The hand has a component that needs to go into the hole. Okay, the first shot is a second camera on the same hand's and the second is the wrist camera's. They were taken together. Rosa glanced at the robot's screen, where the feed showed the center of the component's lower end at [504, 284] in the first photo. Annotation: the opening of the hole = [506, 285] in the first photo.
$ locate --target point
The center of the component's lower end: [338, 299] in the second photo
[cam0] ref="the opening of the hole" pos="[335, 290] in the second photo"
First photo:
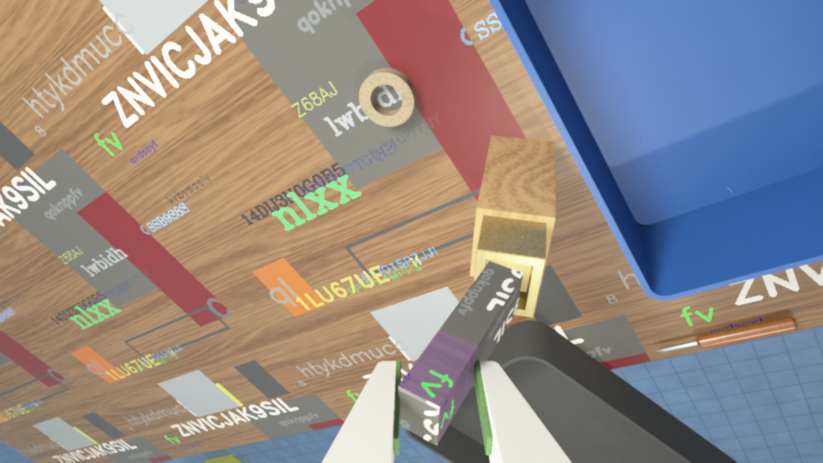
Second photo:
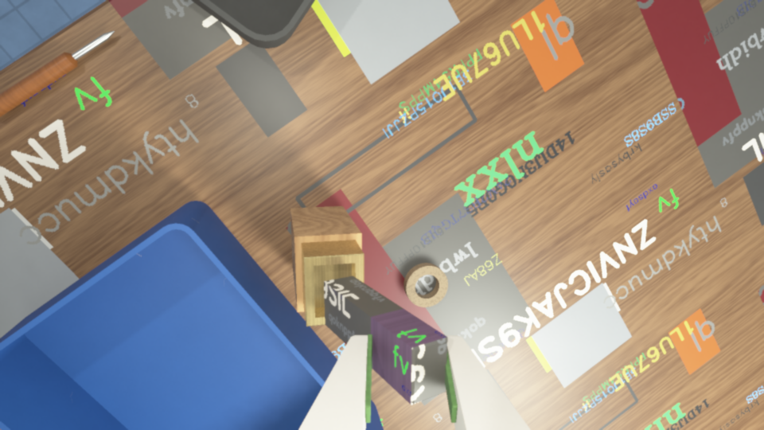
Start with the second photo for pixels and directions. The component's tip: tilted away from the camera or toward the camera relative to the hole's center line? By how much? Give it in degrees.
Toward, 5 degrees
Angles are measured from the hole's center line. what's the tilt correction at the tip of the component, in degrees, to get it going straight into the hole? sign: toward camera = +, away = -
-5°
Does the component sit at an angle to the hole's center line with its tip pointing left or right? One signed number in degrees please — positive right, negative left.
-18
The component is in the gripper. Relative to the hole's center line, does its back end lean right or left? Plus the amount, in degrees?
Right, 18 degrees
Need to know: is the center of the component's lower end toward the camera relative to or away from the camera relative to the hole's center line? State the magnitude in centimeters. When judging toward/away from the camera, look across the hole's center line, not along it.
Away, 0.28 cm
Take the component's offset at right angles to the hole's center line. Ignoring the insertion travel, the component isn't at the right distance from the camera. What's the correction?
Bring it closer to the camera.
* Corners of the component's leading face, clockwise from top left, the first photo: [491, 261], [522, 272], [516, 307], [487, 296]
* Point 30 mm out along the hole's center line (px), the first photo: [499, 350]
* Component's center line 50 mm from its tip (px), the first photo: [434, 390]
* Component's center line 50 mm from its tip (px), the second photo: [410, 356]
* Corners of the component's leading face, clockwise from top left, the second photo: [324, 282], [350, 277], [351, 316], [325, 322]
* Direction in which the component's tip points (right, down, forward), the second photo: [-0.51, -0.19, 0.84]
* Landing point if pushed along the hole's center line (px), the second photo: [337, 296]
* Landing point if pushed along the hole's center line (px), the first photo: [504, 279]
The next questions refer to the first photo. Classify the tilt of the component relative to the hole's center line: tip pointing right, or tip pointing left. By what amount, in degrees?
Right, 18 degrees
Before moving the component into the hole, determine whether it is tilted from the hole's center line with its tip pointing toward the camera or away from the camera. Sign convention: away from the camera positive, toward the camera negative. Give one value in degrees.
1
